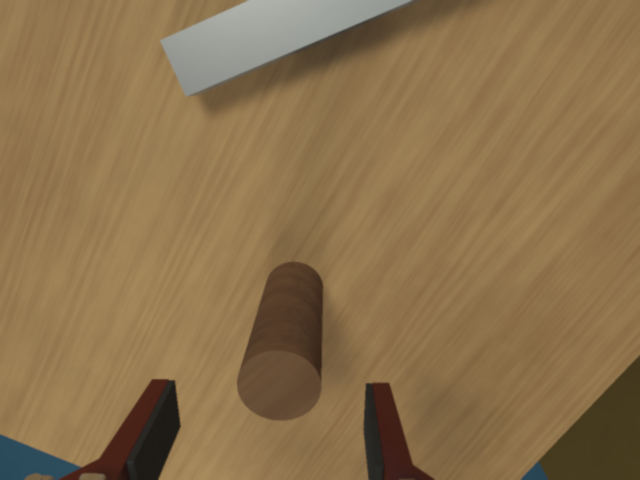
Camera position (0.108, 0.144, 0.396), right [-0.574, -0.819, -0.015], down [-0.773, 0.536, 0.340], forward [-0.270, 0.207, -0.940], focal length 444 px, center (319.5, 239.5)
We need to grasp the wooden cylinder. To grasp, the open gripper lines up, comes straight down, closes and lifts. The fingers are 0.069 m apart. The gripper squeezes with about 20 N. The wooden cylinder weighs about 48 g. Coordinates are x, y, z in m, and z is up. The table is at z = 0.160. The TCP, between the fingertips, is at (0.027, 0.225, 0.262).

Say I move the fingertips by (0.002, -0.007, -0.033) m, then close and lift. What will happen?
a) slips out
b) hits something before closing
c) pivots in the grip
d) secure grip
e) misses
d
